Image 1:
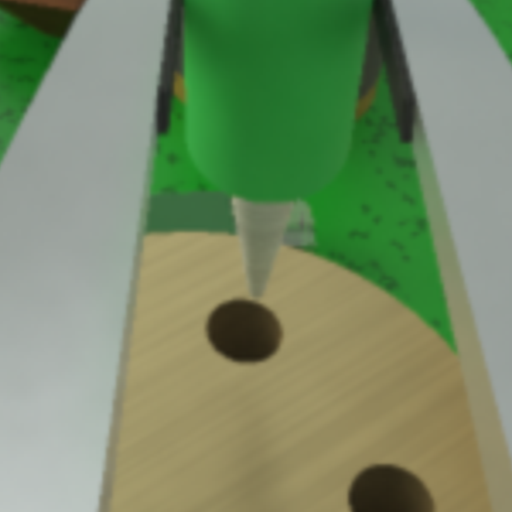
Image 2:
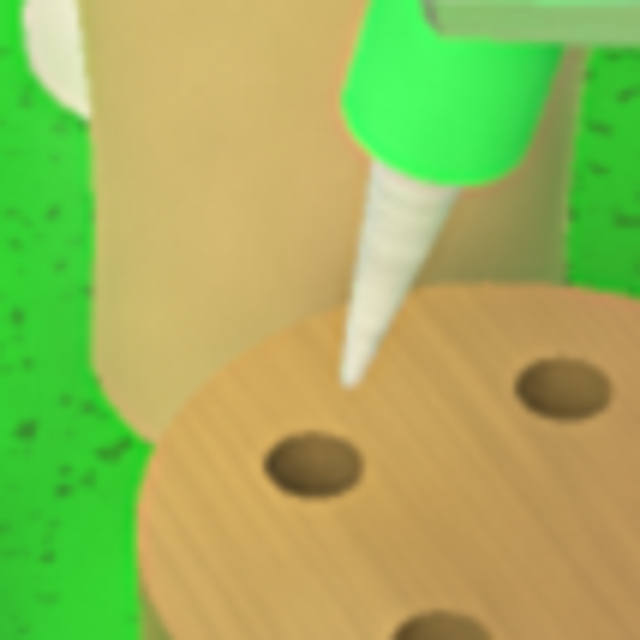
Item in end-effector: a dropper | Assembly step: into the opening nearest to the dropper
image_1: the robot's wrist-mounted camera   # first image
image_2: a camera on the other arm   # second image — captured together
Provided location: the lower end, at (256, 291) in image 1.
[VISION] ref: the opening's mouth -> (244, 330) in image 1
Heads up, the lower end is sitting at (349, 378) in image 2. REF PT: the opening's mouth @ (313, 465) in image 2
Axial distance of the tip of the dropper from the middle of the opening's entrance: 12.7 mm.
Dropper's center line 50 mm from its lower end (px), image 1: (272, 63)
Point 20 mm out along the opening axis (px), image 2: (317, 320)
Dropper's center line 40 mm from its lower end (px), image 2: (443, 96)
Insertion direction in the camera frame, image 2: [0.01, 0.69, 0.72]
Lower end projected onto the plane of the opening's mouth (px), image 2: (346, 469)
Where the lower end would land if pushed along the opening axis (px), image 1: (245, 351)
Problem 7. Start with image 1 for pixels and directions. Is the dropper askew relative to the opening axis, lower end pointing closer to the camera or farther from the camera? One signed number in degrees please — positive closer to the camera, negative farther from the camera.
-12.9
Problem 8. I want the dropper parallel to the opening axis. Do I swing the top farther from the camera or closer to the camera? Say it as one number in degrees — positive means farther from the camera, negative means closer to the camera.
12.9
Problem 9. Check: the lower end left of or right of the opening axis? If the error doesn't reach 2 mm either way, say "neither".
neither
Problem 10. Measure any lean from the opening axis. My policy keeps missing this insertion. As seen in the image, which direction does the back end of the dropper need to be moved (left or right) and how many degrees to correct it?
Right, 2.9 degrees
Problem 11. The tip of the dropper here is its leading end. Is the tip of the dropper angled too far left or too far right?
Too far right
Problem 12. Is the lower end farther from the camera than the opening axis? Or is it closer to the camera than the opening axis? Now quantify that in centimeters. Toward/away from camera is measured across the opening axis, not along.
Closer, 0.3 cm
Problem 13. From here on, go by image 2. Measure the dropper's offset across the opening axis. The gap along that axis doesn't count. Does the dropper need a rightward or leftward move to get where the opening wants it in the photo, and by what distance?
Leftward, 4 mm
